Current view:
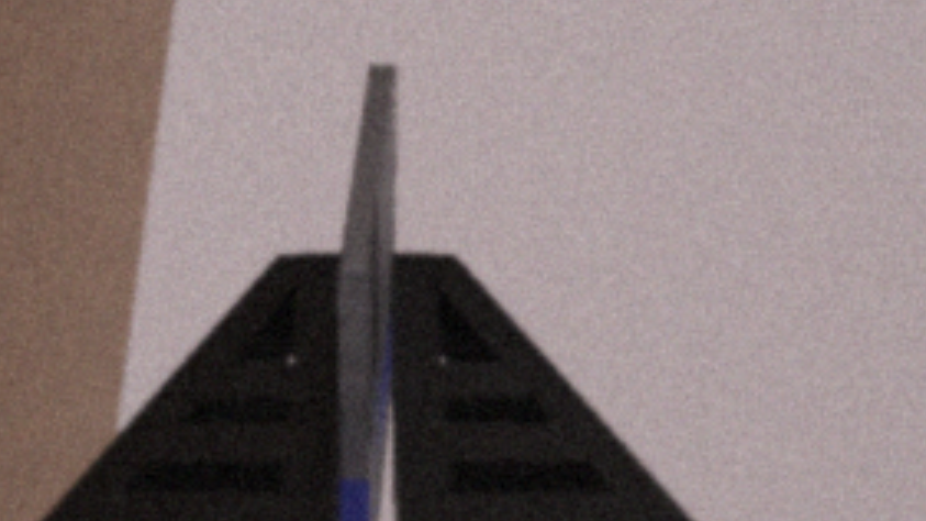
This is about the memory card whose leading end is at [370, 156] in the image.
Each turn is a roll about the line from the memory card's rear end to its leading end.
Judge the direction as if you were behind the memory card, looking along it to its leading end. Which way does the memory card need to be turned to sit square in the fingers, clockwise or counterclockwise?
clockwise
